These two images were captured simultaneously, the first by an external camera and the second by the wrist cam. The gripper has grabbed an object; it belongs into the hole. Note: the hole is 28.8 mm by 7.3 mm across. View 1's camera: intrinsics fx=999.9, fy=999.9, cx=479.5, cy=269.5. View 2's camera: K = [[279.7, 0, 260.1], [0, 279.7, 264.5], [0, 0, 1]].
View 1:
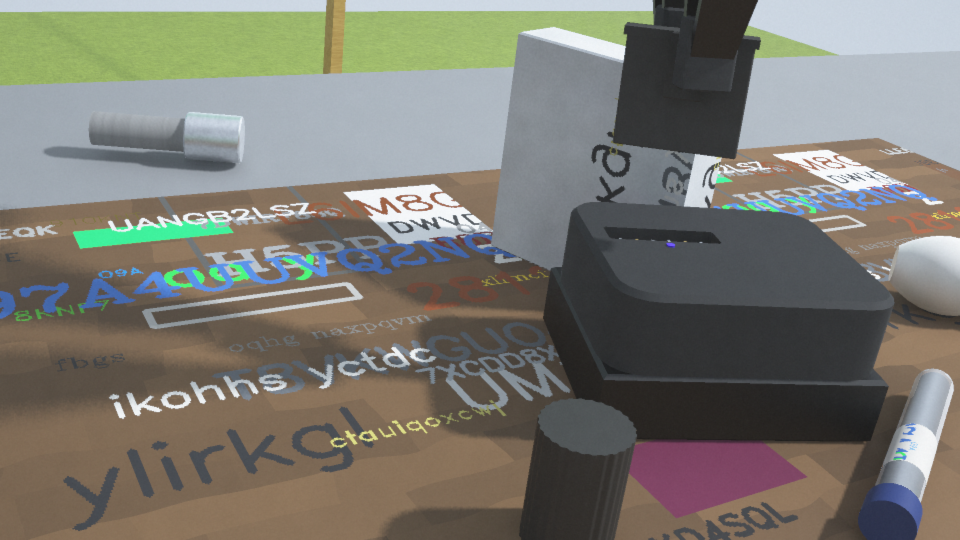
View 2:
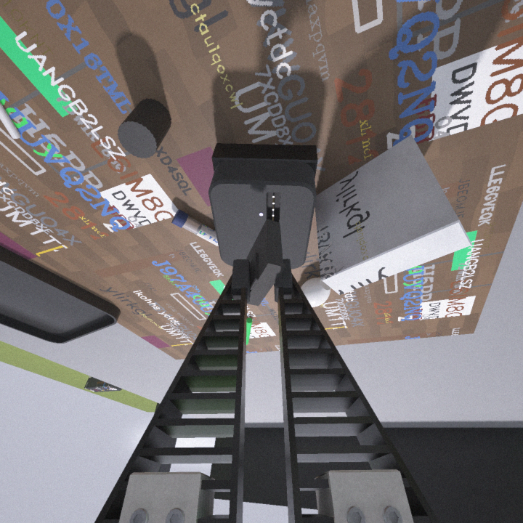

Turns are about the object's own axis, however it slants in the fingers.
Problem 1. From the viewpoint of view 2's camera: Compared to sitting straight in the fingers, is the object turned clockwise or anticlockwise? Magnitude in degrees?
22° clockwise
